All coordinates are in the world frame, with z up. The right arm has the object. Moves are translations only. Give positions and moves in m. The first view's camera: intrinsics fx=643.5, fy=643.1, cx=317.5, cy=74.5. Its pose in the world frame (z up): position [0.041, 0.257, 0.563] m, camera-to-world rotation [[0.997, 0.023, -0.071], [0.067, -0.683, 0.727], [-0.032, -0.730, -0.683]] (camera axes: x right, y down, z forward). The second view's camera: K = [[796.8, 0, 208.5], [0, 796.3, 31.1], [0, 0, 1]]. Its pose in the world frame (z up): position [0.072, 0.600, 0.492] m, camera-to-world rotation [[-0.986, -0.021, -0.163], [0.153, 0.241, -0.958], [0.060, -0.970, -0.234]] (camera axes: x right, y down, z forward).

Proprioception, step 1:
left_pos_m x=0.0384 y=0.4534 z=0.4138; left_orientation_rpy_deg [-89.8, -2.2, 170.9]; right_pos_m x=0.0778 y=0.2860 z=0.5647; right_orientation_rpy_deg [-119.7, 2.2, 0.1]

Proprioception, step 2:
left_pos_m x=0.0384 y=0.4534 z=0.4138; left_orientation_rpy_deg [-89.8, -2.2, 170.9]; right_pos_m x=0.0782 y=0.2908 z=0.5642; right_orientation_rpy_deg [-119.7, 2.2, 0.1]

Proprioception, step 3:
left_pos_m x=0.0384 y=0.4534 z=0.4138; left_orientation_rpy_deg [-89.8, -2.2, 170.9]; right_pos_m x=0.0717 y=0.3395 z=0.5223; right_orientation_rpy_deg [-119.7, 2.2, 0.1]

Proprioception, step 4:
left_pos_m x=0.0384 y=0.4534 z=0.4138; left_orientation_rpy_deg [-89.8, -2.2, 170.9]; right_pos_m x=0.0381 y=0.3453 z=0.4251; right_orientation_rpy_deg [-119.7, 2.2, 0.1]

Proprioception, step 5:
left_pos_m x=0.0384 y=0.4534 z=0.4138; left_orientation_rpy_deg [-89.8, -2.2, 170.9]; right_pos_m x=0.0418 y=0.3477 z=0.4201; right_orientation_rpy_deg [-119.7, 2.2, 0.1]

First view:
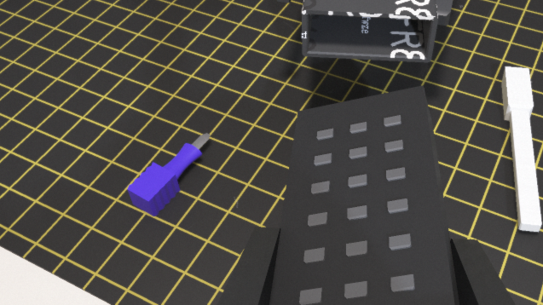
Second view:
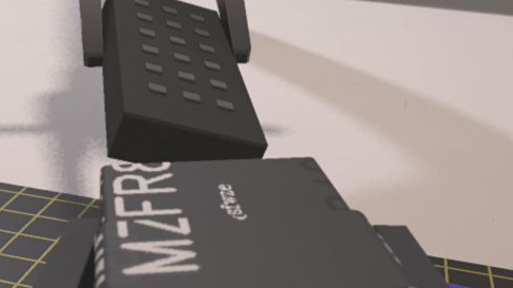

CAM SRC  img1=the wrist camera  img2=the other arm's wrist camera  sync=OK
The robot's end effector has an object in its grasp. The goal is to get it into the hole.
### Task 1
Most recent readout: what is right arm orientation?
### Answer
[-119.7, 2.2, 0.1]
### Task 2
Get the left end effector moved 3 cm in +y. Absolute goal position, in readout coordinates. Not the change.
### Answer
x=0.0384 y=0.4834 z=0.4138
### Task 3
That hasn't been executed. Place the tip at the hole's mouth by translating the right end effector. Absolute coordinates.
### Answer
x=0.0423 y=0.3847 z=0.4226
